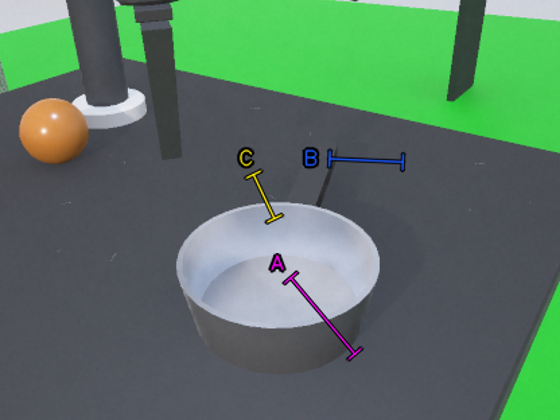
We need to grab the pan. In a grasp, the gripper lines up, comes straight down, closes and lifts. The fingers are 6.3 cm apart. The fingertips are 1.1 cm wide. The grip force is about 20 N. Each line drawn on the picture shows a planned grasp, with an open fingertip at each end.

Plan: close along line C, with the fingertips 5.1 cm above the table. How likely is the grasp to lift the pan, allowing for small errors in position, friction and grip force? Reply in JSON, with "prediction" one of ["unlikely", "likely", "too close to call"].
{"prediction": "unlikely"}
